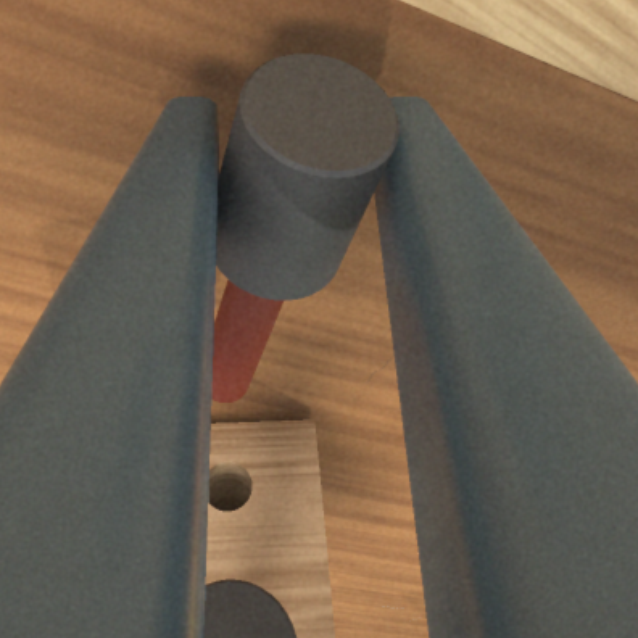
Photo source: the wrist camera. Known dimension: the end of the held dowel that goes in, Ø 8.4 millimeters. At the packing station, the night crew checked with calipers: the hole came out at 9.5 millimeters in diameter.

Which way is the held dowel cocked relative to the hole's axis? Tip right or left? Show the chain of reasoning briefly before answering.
Tip at [223, 379]
50 mm back along its center line: [290, 194]
If it were straight, that would be at [216, 177]
The difference has a component of 72.7 px right
At about 8.12 px/mm, that's 72.7 / 8.12 = 9.0 mm
Its tail end leans asin(9.0 / 50) = 10° that way, so its tip points left
Answer: Left
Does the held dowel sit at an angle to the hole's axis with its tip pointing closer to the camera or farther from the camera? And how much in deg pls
Farther, 3°
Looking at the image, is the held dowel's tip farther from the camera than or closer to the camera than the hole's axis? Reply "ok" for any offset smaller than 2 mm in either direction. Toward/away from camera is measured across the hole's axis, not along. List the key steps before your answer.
Tip at [223, 379], hole at [227, 486]
Gap along the axis ≈ 41.0 mm
Pushed straight in, it lands at [227, 486]
Its miss has a component of 0.0 px farther from the camera
Scale that way ≈ 5.28 px/mm
Offset = 0.0 / 5.28 = 0.0 mm
Answer: ok
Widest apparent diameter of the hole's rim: 50 px
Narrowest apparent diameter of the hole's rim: 49 px
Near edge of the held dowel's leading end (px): [224, 401]
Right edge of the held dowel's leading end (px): [245, 380]
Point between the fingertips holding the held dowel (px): [295, 130]
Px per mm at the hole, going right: 5.2
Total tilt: 11°
